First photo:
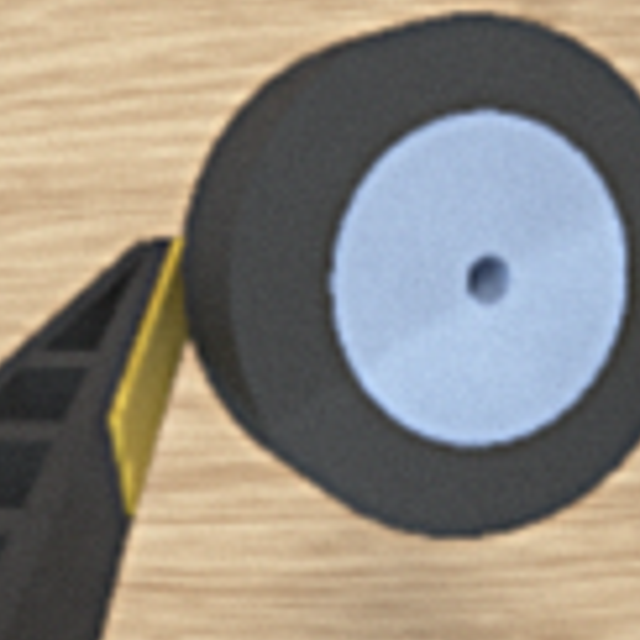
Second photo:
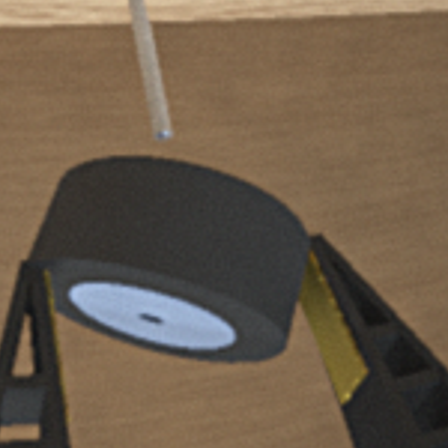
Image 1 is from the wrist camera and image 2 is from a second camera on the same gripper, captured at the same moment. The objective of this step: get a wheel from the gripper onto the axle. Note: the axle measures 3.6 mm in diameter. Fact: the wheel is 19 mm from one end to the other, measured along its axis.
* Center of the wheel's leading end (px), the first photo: (402, 265)
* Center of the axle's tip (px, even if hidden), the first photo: (399, 216)
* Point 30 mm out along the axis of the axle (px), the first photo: (393, 236)
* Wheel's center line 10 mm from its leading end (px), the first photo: (445, 272)
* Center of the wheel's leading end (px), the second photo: (181, 222)
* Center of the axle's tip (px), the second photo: (163, 138)
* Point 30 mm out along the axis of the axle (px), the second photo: (187, 287)
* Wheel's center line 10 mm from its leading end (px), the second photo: (166, 272)
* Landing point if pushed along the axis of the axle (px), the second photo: (165, 129)
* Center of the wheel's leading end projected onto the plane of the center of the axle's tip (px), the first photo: (405, 248)
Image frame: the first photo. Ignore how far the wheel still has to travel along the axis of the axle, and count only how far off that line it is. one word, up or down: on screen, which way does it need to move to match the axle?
up
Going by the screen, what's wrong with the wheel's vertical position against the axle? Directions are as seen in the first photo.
It's low
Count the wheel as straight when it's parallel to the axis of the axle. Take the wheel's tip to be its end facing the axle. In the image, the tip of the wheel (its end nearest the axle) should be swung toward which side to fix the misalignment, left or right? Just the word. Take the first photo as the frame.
right
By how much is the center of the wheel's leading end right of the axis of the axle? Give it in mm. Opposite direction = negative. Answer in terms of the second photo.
0.7
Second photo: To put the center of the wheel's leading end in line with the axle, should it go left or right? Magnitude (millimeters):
0.7 mm left
